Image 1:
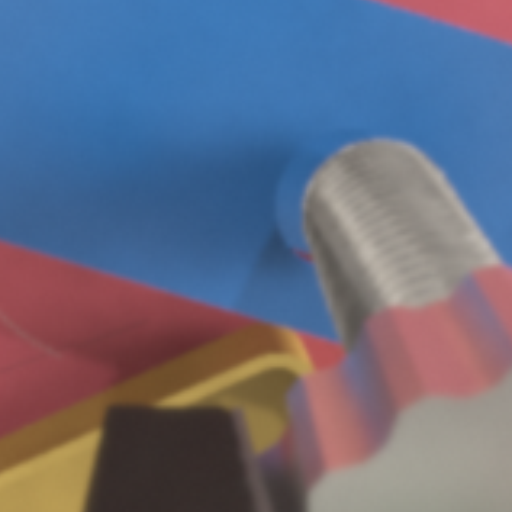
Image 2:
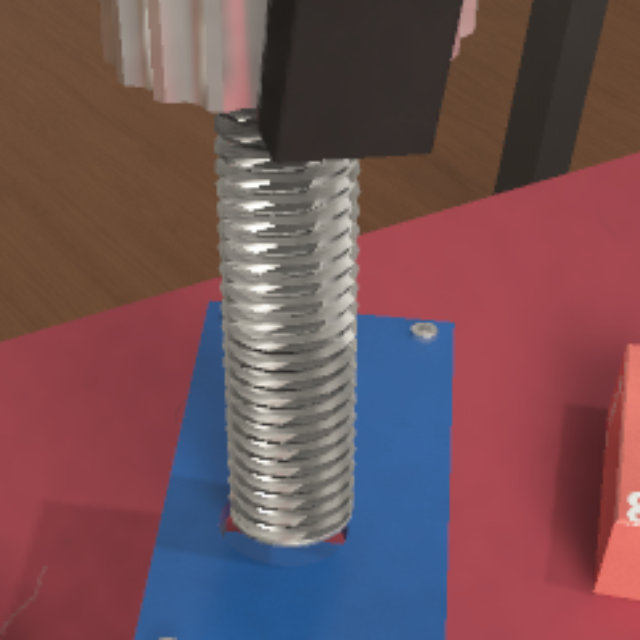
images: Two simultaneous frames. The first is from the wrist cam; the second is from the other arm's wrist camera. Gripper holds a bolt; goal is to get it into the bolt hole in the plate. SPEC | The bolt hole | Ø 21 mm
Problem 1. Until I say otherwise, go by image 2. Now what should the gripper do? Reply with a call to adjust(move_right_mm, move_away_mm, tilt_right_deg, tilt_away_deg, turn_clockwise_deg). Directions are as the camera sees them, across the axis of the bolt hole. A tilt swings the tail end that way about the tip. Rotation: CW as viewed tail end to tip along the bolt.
adjust(-1.1, 2.0, 7, 1, 0)
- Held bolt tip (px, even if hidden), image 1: (372, 206)
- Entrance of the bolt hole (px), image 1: (350, 203)
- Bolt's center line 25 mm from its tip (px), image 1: (407, 275)
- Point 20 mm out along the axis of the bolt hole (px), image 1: (379, 237)
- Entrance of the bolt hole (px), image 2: (282, 525)
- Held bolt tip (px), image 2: (291, 512)
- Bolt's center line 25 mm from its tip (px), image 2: (290, 383)
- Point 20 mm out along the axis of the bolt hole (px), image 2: (296, 425)
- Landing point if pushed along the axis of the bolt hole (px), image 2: (288, 533)
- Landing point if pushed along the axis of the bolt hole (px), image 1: (366, 199)
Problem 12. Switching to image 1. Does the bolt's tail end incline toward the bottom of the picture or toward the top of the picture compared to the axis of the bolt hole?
Down
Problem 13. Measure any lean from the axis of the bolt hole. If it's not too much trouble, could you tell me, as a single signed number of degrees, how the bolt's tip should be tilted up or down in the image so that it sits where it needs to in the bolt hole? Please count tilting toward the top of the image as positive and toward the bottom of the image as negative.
-6°
